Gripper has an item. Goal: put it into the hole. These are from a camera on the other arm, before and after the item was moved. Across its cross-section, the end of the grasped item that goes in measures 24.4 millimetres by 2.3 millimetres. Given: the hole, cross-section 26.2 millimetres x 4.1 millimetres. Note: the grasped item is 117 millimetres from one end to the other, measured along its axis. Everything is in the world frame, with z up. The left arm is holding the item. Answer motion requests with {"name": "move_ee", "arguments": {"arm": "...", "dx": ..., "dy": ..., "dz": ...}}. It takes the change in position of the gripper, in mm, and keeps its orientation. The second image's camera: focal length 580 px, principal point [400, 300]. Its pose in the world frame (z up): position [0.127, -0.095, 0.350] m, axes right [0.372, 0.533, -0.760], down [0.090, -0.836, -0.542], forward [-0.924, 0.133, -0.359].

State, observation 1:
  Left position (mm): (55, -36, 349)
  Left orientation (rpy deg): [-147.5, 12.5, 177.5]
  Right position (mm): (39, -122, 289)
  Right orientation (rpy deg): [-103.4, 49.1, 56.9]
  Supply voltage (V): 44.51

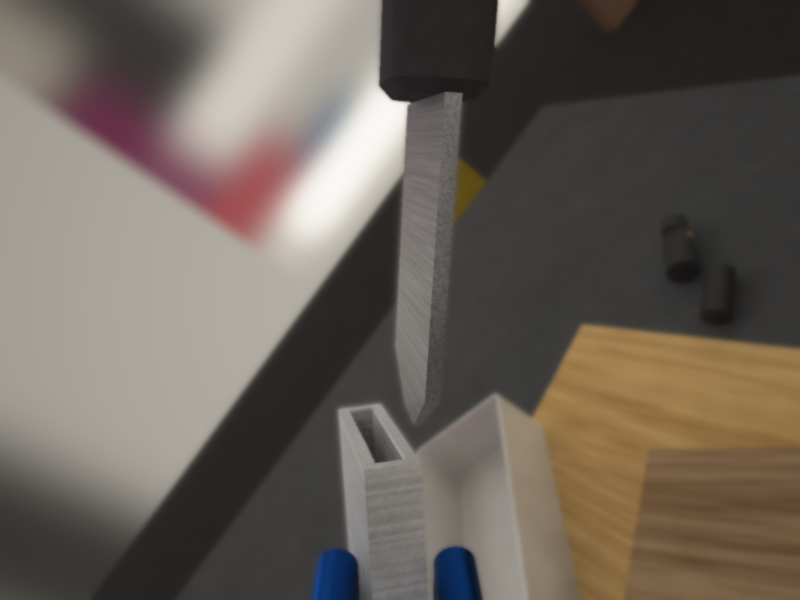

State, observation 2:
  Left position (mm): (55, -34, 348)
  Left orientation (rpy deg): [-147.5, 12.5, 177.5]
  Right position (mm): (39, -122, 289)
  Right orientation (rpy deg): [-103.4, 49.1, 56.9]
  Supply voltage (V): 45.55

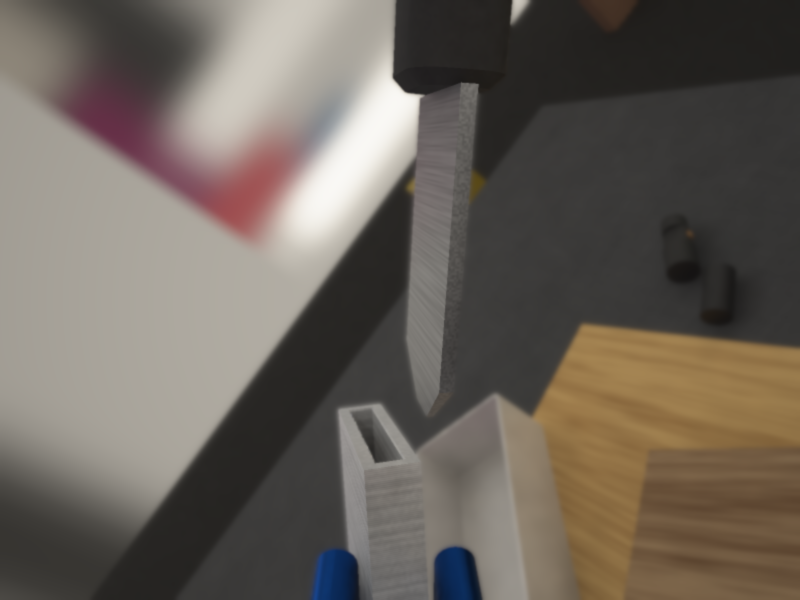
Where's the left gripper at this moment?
(55, -34, 348)
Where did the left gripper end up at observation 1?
(55, -36, 349)
